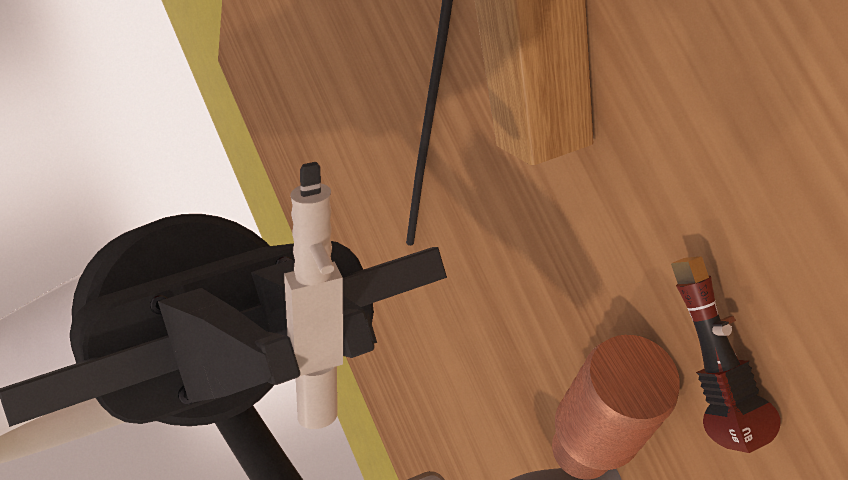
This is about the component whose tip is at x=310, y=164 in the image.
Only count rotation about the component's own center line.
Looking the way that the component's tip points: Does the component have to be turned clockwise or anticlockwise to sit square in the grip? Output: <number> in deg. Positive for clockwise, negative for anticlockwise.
5.4
